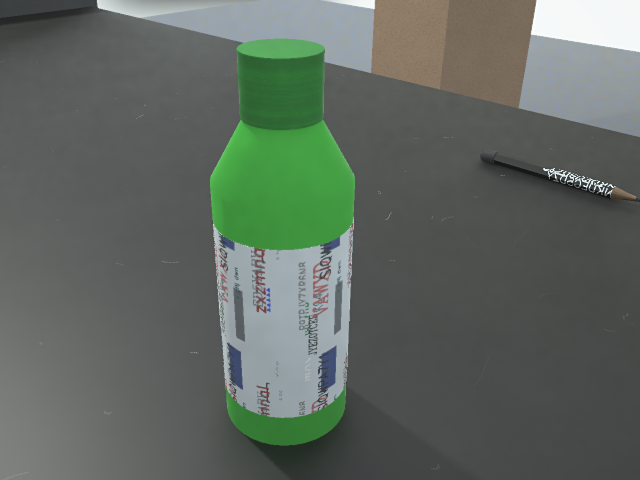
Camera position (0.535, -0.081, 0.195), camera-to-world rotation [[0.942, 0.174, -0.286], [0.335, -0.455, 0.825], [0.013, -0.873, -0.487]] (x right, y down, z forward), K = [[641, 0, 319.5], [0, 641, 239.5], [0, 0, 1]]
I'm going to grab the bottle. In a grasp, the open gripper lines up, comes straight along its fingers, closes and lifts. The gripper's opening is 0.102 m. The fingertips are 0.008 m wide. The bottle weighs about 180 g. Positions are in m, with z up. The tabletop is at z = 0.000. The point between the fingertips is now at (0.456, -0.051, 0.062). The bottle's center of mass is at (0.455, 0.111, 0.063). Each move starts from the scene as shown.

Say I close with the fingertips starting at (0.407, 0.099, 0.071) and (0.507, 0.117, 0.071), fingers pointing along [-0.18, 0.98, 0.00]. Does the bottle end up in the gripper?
Yes

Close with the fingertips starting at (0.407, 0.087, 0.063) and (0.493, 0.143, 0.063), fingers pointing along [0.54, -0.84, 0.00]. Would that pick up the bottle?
Yes.

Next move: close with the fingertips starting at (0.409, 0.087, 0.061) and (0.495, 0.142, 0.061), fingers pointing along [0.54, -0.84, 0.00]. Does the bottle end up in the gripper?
Yes

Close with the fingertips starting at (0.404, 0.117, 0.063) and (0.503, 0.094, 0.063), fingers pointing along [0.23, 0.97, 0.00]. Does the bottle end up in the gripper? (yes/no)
yes

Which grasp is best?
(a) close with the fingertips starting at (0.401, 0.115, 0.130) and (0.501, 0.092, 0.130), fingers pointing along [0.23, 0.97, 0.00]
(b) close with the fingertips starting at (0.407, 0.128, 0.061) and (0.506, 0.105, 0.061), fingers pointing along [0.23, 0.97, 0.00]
(b)
